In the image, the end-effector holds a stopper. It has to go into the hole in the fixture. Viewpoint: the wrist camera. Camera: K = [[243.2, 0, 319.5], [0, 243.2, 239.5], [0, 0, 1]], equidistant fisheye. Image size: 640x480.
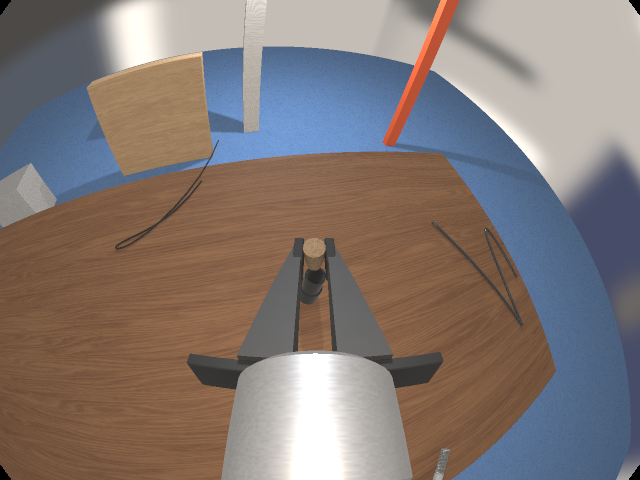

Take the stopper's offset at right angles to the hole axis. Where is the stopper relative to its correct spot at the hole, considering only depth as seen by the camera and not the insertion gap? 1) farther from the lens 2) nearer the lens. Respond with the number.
2
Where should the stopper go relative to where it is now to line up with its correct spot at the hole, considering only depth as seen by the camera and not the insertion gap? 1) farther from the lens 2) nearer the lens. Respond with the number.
1
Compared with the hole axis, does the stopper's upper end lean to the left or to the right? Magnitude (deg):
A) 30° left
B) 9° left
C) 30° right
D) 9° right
B
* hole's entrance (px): (315, 275)
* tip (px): (314, 264)
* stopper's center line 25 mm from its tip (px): (314, 248)
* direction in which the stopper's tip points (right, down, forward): [-0.02, 0.54, 0.84]
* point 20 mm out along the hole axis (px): (319, 266)
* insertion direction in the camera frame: [-0.17, 0.52, 0.84]
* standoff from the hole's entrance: 28 mm
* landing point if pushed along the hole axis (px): (309, 277)
